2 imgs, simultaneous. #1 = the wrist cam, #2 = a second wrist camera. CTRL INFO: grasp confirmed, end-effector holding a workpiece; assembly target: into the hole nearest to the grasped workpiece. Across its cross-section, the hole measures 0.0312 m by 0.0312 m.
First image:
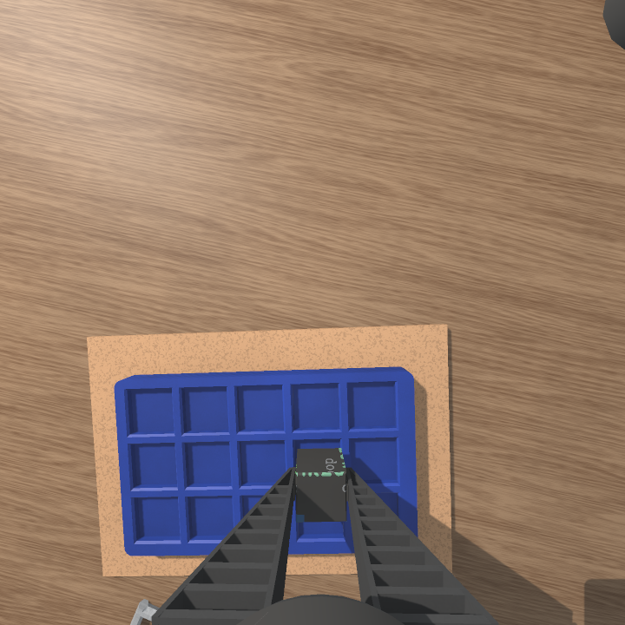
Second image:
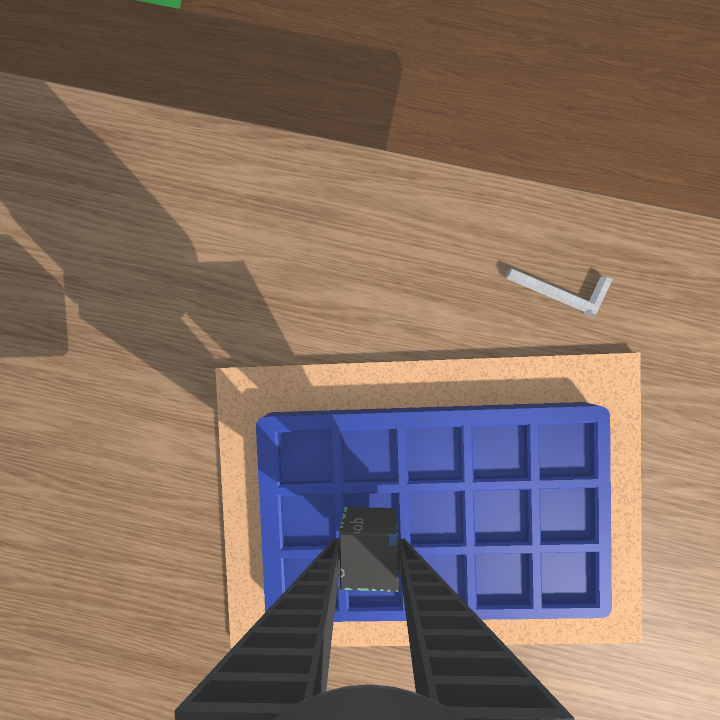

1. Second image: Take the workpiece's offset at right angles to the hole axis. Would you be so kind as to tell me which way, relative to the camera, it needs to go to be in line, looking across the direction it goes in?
Toward the camera

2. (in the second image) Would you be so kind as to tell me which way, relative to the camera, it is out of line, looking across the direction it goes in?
Away from the camera

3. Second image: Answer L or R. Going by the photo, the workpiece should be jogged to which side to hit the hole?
R

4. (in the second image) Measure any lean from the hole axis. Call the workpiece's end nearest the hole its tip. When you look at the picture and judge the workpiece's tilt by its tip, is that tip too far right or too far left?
The tip is too far right.
